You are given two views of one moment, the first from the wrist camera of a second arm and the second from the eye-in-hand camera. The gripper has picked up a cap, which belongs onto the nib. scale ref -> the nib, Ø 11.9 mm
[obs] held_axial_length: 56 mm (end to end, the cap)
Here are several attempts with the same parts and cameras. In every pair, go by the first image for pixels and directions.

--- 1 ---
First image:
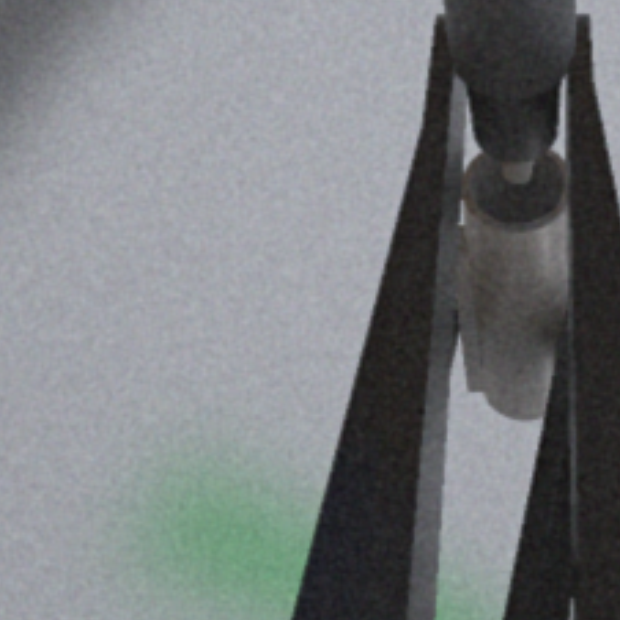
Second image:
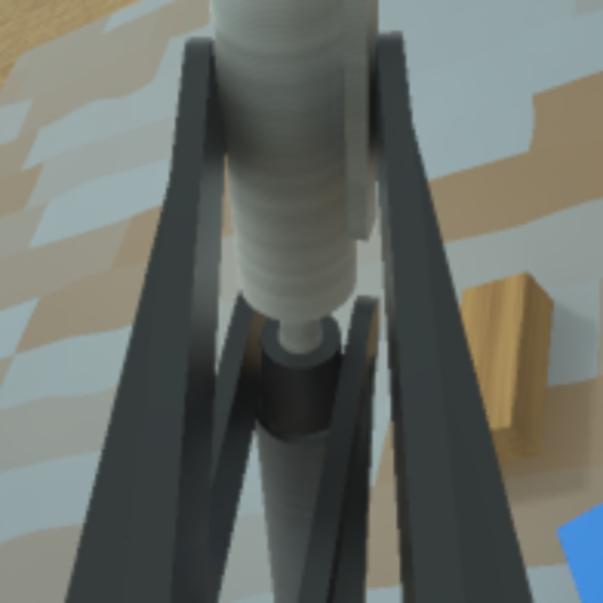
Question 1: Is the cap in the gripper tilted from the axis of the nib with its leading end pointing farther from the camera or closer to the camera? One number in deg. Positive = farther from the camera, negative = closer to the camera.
0
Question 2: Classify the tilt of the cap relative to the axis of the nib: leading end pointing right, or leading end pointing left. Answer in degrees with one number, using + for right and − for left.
0
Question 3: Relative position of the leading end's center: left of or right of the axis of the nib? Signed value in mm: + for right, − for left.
0
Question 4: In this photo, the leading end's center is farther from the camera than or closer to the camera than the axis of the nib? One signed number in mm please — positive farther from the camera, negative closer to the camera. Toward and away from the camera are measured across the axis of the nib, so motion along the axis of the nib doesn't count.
0

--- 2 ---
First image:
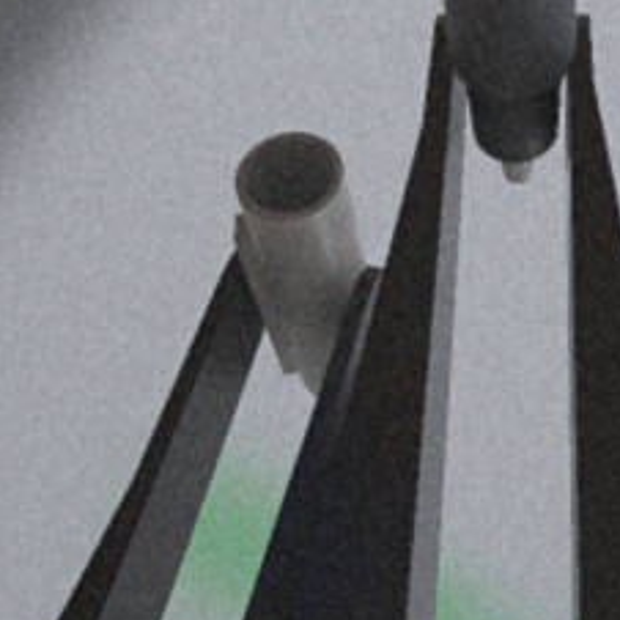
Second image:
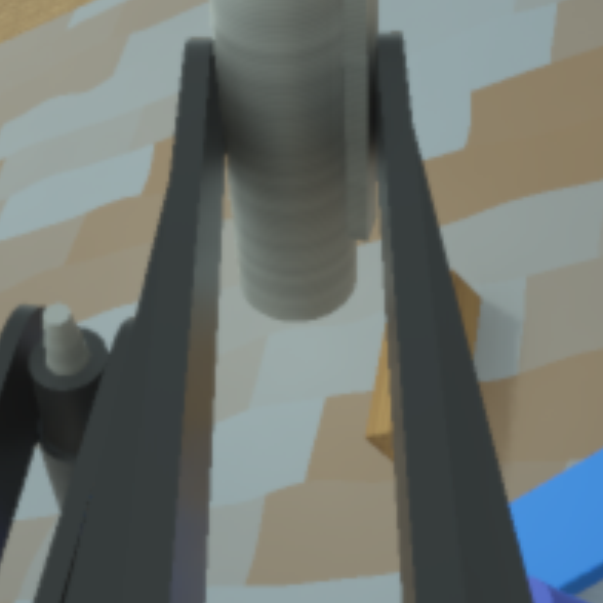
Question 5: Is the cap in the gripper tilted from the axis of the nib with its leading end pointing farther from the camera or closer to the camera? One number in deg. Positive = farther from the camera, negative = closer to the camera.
-1
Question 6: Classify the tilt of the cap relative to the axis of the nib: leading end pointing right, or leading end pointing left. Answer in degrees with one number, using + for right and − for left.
0
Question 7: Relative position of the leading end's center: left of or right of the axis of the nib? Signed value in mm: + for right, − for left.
-30
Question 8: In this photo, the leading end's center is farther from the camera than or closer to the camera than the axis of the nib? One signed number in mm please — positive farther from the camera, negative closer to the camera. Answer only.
11
